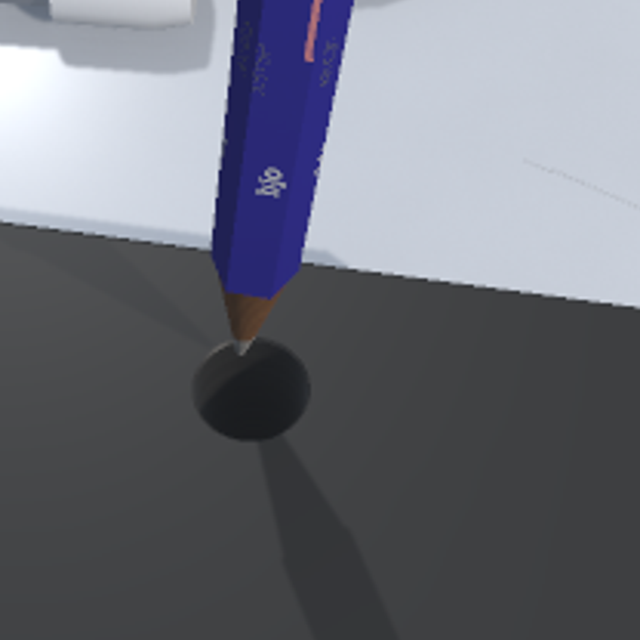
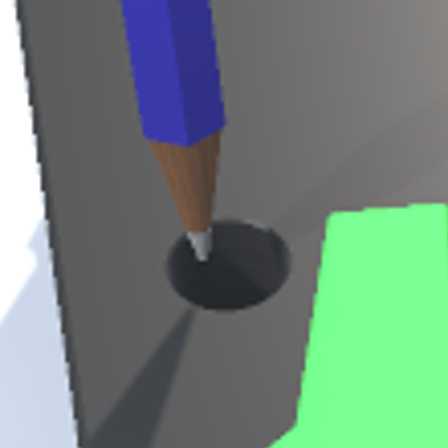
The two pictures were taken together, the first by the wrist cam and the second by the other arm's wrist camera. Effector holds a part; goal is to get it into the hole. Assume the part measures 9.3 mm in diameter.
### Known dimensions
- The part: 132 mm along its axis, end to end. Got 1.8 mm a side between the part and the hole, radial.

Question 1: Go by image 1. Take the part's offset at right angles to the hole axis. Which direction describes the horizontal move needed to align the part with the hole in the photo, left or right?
Right
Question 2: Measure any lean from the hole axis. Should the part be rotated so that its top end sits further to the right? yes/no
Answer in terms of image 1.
no
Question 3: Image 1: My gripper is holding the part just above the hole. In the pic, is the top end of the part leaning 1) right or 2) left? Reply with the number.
1
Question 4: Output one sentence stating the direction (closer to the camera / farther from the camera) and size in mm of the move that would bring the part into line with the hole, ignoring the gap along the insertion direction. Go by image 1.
Move it 3.0 mm closer to the camera.
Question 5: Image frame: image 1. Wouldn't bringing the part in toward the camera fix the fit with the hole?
Yes
